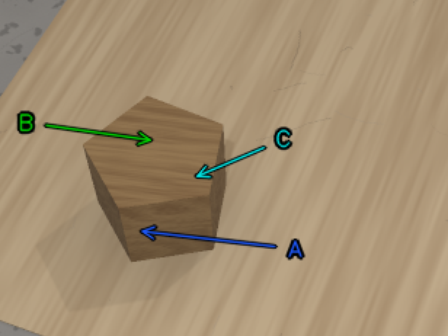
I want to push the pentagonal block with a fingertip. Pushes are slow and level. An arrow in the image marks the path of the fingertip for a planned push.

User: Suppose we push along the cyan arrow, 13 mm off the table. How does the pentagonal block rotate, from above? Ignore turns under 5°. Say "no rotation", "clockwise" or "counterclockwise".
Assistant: no rotation
